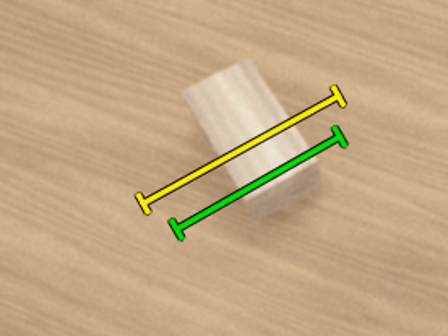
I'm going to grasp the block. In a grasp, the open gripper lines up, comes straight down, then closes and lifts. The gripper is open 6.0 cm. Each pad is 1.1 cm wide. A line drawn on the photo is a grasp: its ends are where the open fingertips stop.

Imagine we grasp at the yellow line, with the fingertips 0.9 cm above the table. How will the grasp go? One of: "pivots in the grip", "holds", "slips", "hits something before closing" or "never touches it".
holds
